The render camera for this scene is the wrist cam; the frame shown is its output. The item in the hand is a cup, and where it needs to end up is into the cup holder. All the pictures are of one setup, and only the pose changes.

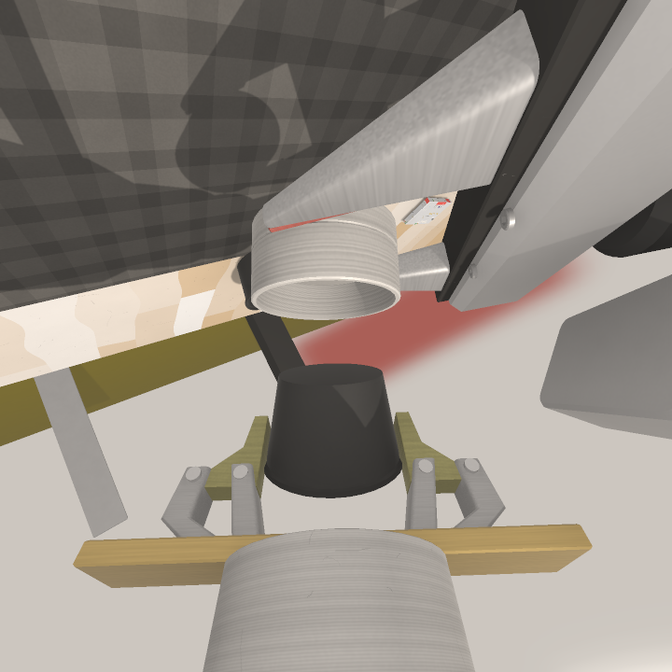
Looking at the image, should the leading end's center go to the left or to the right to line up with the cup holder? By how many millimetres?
0.9 mm left
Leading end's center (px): (330, 372)
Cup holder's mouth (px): (326, 303)

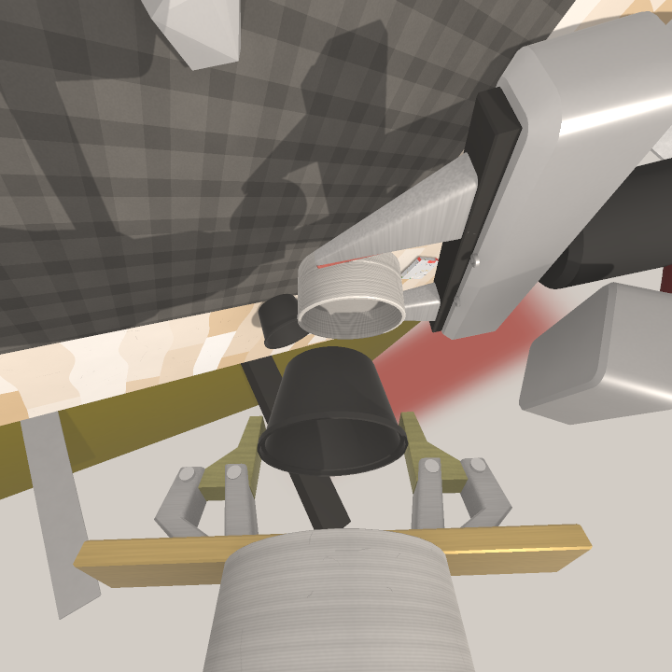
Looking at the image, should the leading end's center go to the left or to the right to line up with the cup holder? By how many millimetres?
9.8 mm right
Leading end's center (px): (330, 375)
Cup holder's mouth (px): (351, 321)

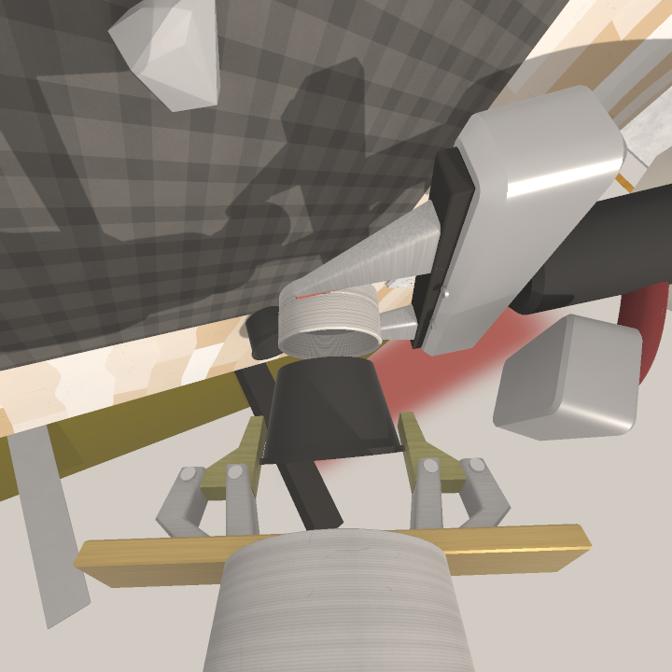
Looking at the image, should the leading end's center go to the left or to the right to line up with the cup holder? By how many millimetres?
2.3 mm right
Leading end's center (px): (325, 370)
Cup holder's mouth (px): (330, 346)
